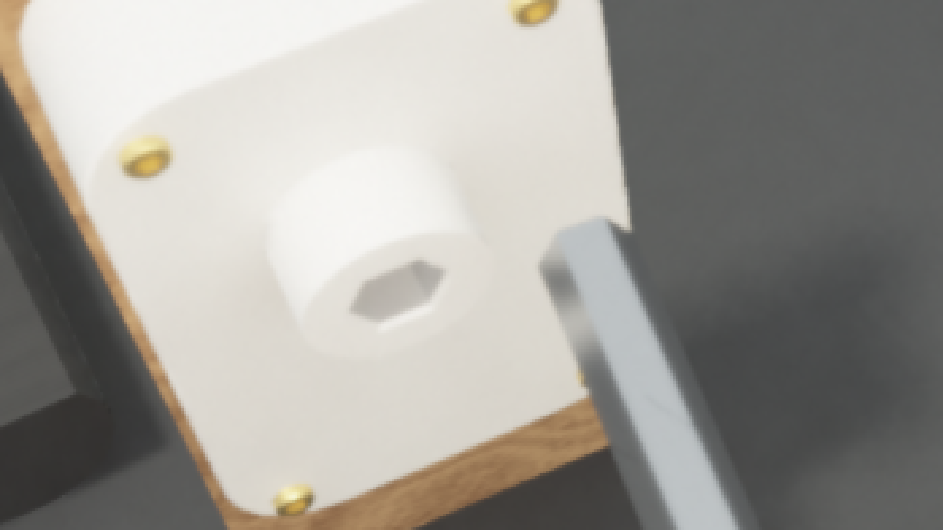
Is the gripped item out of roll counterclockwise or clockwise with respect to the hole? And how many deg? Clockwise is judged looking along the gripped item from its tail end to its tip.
counterclockwise, 1°

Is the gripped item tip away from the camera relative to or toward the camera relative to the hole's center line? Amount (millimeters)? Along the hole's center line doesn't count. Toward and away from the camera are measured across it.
toward, 4.5 mm

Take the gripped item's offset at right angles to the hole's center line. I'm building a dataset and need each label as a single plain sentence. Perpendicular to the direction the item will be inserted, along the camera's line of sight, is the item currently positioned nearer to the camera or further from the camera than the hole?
It is positioned nearer to the camera.

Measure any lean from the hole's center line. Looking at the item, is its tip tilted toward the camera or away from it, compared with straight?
away

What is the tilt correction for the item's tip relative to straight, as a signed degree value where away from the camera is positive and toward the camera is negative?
-6°

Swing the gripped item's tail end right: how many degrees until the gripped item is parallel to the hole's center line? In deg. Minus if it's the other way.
4

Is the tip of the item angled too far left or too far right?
Too far right

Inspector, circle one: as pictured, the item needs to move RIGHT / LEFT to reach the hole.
Left

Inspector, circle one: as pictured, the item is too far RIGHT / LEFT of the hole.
Right
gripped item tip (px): [583, 245]
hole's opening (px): [399, 295]
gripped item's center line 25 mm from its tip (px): [691, 504]
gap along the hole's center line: 5.7 mm
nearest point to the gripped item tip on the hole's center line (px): [426, 352]
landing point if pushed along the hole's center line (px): [554, 188]
